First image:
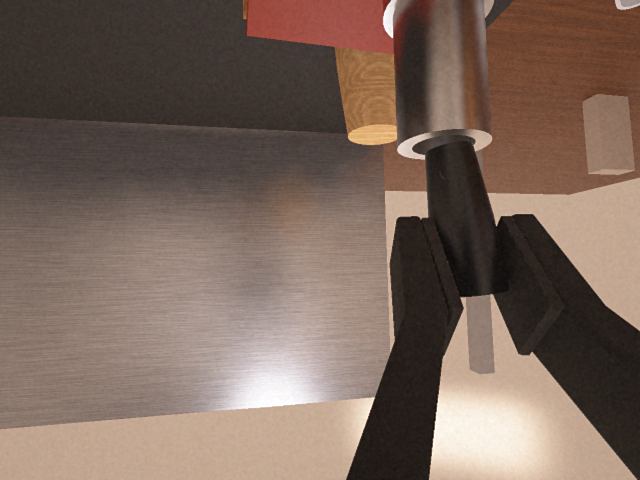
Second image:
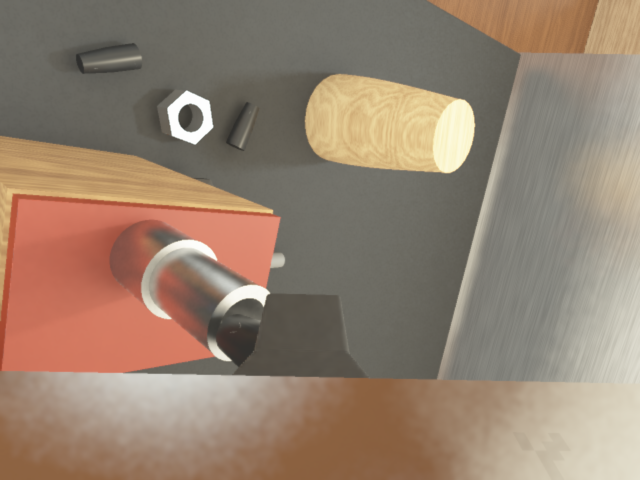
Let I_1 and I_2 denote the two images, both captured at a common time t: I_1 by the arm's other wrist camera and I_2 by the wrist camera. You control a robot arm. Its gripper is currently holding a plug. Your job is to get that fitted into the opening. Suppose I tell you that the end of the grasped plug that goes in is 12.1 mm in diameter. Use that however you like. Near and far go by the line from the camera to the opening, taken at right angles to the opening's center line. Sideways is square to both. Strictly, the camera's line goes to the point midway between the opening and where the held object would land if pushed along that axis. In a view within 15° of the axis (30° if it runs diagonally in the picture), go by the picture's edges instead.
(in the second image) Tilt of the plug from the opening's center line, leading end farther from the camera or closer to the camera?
Farther

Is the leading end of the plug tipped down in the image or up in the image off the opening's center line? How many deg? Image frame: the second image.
Down, 4°

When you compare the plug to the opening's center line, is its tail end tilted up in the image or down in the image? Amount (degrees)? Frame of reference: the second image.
Up, 4°

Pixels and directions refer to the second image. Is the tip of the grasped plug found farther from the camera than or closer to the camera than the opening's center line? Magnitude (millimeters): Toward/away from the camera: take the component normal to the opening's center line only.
Closer, 2 mm

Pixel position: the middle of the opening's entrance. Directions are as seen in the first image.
[443, 145]

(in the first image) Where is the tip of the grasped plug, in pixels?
[448, 149]

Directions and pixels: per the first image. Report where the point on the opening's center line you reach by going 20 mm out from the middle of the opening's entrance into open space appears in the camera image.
[447, 240]

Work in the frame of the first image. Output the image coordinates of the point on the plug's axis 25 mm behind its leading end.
[469, 274]

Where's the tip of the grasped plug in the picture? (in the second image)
[234, 333]

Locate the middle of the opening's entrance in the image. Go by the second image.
[243, 323]

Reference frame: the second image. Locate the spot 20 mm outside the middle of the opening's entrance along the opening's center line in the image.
[298, 362]

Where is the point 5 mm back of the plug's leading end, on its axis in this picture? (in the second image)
[246, 341]

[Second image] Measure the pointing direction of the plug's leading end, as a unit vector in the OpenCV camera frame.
[-0.67, -0.18, 0.72]

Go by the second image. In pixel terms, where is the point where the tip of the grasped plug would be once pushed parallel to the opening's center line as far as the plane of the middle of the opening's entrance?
[228, 330]

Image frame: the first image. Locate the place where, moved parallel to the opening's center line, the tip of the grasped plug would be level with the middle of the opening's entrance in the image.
[447, 139]
